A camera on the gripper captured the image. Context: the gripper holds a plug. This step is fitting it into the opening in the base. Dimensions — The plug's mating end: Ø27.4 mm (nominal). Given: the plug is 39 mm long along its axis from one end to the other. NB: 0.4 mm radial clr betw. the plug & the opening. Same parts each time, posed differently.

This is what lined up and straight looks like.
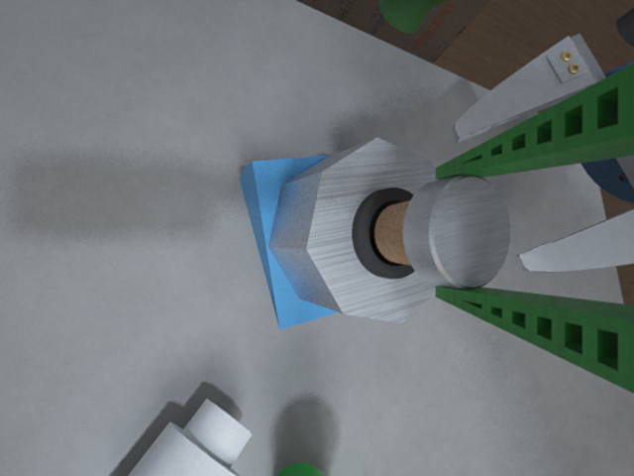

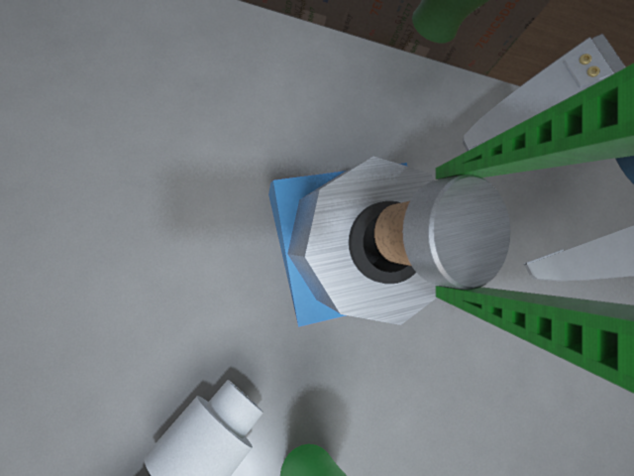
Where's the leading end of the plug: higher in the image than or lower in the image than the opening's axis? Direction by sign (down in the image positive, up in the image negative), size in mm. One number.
-4.0

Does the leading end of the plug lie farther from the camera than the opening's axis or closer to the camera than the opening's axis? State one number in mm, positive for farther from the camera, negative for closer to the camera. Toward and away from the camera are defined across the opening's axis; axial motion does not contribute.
-4.5

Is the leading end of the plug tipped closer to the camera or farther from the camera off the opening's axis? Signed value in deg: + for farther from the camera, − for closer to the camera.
-12

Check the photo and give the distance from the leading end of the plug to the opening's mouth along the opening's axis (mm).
16.8

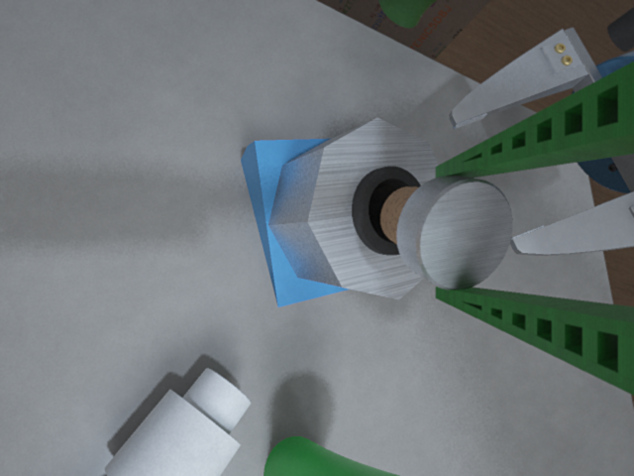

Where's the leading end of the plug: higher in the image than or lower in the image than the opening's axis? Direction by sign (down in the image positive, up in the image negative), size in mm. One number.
2.6

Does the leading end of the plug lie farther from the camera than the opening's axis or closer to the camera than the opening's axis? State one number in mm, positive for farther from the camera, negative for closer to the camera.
1.1

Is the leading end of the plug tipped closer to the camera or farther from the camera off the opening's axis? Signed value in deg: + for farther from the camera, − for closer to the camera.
11

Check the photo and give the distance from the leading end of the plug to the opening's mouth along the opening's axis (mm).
6.3

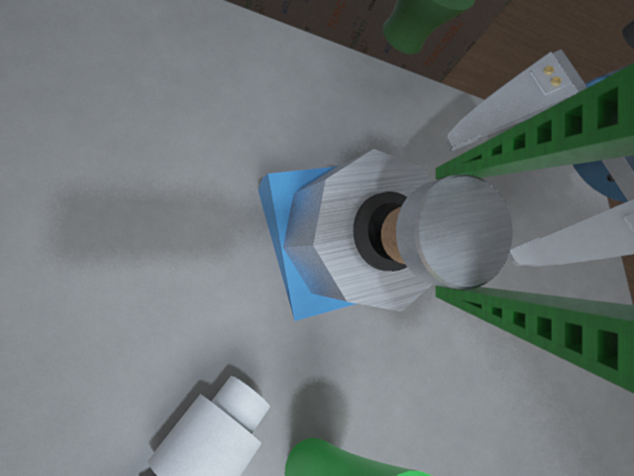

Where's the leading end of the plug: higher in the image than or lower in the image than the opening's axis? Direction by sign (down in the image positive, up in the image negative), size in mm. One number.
2.4

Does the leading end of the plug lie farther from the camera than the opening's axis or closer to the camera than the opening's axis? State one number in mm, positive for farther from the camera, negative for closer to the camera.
-7.6

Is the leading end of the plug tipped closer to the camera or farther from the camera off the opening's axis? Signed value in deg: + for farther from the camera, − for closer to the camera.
7

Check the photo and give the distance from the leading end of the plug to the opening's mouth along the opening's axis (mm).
21.3

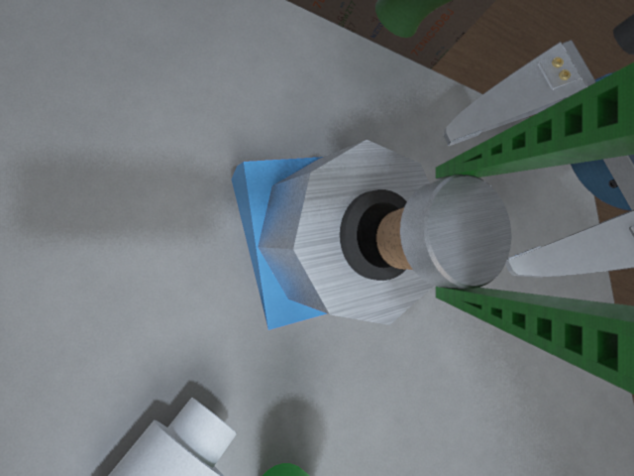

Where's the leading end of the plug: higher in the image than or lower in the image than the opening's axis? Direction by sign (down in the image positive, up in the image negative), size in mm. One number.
2.0

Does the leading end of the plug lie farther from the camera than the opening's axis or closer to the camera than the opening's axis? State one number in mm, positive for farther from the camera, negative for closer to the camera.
5.7

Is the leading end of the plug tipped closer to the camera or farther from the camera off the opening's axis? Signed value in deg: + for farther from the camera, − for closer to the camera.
4

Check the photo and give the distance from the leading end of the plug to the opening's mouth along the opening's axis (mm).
4.6

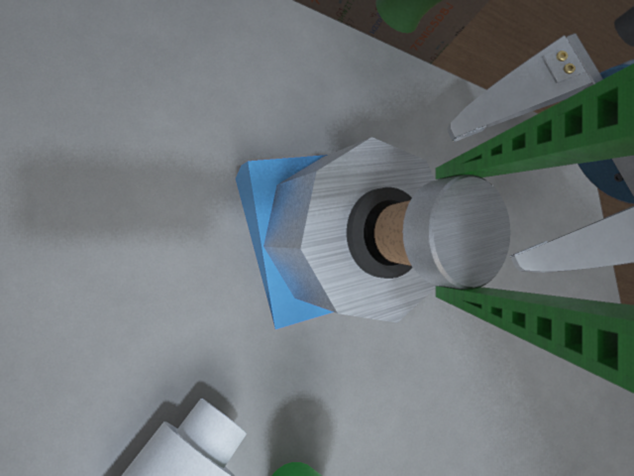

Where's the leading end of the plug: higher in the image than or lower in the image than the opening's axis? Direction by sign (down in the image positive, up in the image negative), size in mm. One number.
0.2

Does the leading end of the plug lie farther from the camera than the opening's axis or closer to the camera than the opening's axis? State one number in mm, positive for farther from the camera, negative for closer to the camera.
1.9

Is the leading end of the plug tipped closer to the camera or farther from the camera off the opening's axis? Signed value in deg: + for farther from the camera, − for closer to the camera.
0

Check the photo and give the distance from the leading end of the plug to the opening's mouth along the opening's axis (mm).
2.8

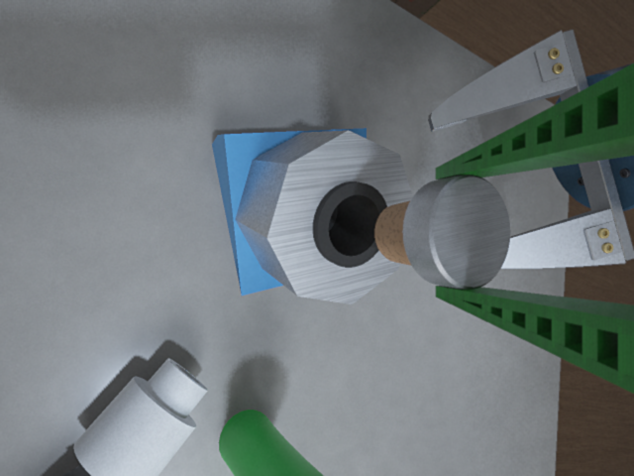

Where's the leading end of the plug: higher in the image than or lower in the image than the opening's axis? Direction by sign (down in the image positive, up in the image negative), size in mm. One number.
-2.7

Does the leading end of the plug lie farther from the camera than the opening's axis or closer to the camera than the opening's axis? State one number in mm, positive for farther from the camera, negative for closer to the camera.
9.1

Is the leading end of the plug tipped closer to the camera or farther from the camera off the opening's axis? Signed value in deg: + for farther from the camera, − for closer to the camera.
6

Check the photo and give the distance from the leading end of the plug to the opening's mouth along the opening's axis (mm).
18.4
